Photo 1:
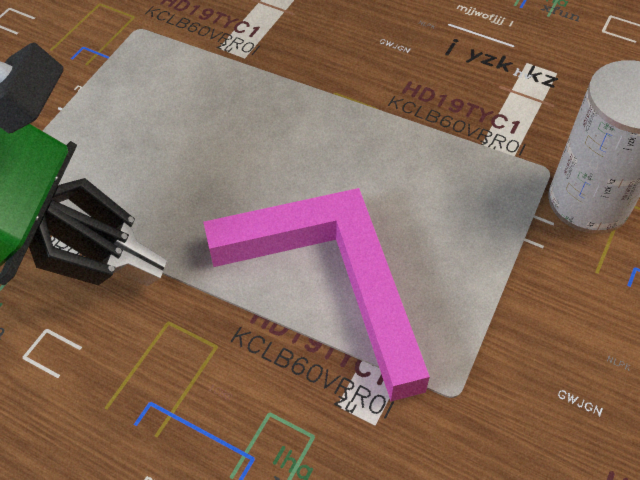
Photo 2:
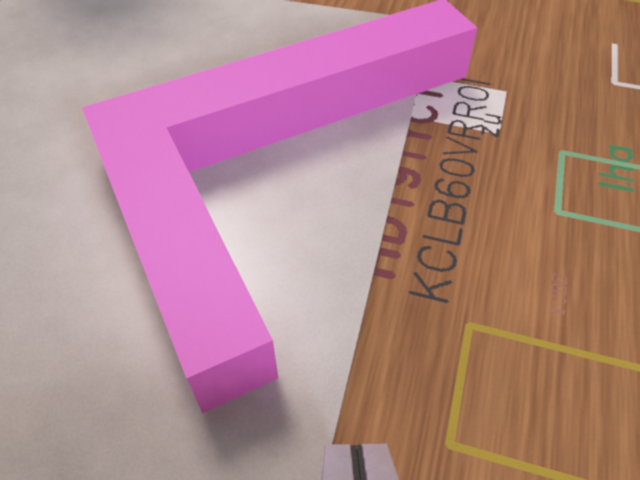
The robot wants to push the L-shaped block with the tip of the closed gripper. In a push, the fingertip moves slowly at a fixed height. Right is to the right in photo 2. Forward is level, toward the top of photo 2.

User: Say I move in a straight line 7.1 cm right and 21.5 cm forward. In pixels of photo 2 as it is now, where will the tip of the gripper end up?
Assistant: (488, 12)

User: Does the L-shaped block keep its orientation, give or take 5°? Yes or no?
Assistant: Yes
